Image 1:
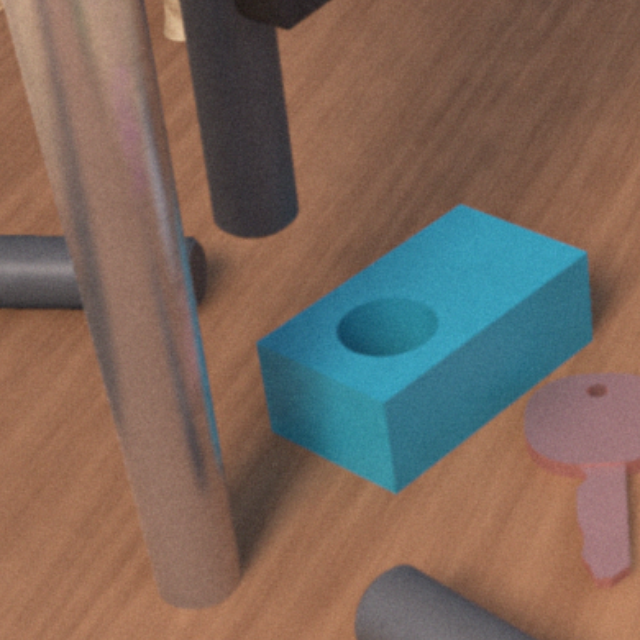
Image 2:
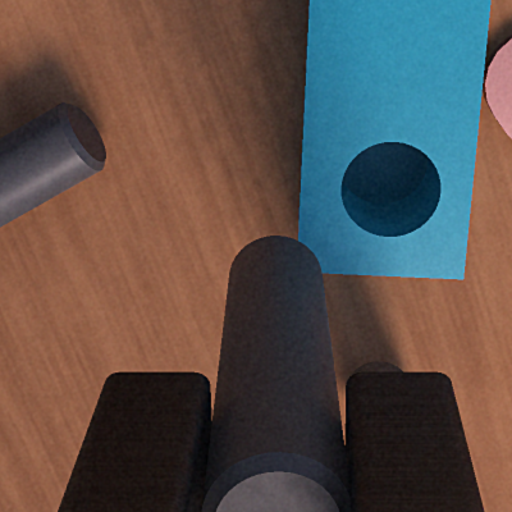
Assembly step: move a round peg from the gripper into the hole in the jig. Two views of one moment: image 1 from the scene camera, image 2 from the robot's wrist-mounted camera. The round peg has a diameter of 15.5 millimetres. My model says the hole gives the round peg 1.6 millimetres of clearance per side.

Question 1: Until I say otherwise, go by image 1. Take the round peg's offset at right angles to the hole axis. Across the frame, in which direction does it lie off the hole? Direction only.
left

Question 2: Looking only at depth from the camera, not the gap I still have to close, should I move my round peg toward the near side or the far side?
Toward the near side.

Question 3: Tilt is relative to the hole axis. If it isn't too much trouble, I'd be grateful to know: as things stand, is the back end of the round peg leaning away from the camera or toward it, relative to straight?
Toward

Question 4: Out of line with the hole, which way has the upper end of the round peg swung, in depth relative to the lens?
Toward the lens

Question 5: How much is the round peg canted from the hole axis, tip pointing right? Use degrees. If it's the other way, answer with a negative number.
-1
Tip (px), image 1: (257, 218)
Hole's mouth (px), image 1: (387, 326)
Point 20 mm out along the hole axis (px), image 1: (375, 234)
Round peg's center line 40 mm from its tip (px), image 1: (228, 20)
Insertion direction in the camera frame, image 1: [0.09, 0.82, 0.56]
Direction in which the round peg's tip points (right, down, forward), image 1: [0.06, 0.81, 0.58]
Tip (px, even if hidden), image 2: (275, 276)
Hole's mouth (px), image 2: (391, 190)
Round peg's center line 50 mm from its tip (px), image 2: (276, 454)
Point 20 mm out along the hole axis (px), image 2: (401, 227)
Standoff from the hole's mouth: 21.1 mm
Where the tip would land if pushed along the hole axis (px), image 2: (279, 231)
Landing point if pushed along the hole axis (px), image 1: (273, 315)

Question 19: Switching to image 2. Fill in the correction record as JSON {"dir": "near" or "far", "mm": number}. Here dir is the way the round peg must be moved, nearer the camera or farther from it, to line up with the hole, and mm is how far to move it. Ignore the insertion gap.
{"dir": "near", "mm": 6.4}

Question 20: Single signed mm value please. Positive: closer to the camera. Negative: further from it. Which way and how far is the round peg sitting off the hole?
-6.4
